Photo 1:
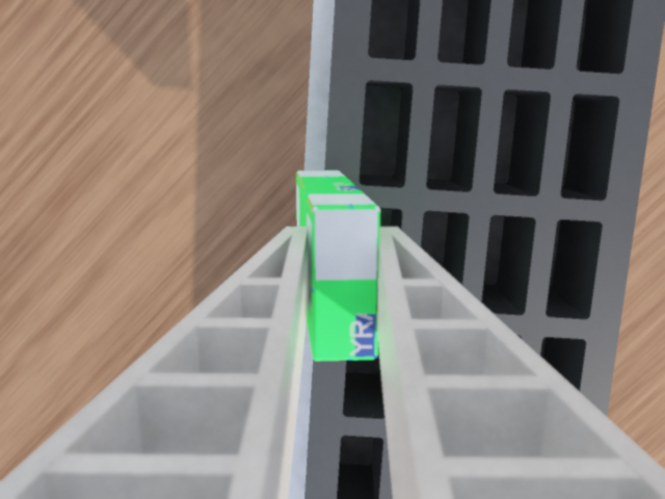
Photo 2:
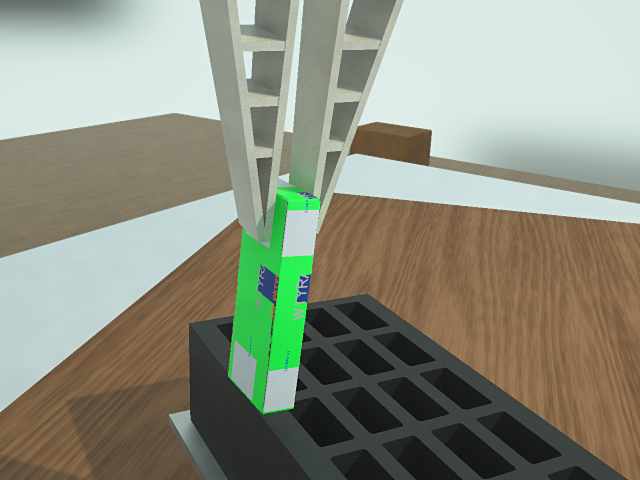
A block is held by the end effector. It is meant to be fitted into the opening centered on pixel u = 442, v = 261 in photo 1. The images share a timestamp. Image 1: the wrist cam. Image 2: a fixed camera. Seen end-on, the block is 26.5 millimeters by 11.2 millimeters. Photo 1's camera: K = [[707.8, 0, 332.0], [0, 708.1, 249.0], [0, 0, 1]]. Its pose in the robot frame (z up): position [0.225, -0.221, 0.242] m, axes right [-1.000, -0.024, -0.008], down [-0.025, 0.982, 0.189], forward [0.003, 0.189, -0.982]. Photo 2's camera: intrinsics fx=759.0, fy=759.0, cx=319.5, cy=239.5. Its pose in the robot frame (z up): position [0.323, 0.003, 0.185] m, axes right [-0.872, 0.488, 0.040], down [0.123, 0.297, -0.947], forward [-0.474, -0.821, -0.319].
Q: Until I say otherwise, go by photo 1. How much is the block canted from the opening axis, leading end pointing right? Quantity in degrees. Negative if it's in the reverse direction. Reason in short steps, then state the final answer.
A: Leading end at (318, 221)
50 mm back along its center line: (336, 262)
If it were straight, that would be at (311, 260)
The difference has a component of 24.8 px right
At about 5.21 px/mm, that's 24.8 / 5.21 = 4.8 mm
Its tail end leans asin(4.8 / 50) = 6° that way, so its leading end points left
Final answer: -6

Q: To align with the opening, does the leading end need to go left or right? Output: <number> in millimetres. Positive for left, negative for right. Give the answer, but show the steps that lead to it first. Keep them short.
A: Leading end at (318, 221), opening at (442, 261)
Gap along the axis ≈ 8.5 mm
Pushed straight in, it lands at (319, 216)
Its miss has a component of 123.5 px left
Scale that way ≈ 3.65 px/mm
Offset = 123.5 / 3.65 = 33.8 mm
Final answer: -33.8

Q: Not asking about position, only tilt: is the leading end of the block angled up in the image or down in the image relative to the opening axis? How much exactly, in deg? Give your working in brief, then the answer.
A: Leading end at (318, 221)
50 mm back along its center line: (336, 262)
If it were straight, that would be at (311, 260)
The difference has a component of 2.0 px down in the image
At about 5.11 px/mm, that's 2.0 / 5.11 = 0.4 mm
Its tail end leans asin(0.4 / 50) = 0° that way
Final answer: 0 degrees

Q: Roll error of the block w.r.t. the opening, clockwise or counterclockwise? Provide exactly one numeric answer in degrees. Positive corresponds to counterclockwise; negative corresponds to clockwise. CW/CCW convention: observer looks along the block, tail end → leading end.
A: 3

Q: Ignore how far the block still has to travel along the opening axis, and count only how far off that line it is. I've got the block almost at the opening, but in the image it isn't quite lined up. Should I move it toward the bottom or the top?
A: bottom

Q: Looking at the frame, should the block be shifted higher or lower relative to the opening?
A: Lower

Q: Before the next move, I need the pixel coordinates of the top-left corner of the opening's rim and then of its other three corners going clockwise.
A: (423, 210), (469, 213), (459, 311), (415, 308)

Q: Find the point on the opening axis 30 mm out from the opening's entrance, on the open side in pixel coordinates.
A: (460, 288)

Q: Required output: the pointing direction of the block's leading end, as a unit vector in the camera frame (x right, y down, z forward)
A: [-0.09, -0.20, 0.98]

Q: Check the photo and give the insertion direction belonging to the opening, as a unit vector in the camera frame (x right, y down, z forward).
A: [0.01, -0.19, 0.98]

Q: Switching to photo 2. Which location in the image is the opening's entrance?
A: (366, 408)

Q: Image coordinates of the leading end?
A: (259, 392)

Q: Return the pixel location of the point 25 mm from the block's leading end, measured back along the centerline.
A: (267, 321)

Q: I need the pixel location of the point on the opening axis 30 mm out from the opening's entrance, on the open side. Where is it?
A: (371, 327)

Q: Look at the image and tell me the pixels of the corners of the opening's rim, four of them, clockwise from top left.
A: (330, 393), (361, 386), (404, 425), (371, 434)

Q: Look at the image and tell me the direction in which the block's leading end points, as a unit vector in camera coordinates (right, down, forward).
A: [-0.13, 0.95, 0.28]

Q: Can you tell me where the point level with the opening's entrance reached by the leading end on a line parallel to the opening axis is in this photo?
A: (259, 415)

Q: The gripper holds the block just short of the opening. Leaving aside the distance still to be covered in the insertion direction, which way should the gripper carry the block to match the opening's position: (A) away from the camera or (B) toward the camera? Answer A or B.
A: A
